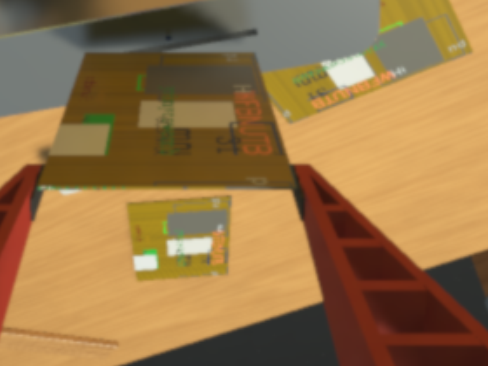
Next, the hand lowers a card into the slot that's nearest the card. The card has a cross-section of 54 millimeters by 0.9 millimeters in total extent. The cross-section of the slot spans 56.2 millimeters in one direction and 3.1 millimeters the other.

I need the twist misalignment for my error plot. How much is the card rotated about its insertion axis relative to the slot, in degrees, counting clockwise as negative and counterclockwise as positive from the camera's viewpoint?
-12°
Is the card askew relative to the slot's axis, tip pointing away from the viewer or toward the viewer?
away
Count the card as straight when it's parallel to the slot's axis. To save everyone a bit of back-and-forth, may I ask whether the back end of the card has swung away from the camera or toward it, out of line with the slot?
Toward
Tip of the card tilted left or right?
Right
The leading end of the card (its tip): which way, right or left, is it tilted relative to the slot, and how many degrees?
Right, 2°
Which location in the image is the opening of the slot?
[171, 46]
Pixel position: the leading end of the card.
[169, 53]
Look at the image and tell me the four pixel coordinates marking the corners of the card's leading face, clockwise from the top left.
[89, 52], [250, 52], [250, 54], [89, 54]
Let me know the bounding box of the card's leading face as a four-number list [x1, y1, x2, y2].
[89, 52, 250, 54]
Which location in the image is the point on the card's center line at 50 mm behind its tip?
[168, 117]
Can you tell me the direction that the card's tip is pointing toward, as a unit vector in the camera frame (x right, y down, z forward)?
[0.00, -0.28, 0.96]
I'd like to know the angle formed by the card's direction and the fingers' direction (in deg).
0°
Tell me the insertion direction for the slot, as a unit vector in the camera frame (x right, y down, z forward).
[-0.07, -0.70, 0.71]
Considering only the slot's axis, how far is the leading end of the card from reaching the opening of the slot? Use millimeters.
3.6 mm
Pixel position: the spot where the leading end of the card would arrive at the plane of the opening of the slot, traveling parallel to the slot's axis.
[169, 45]
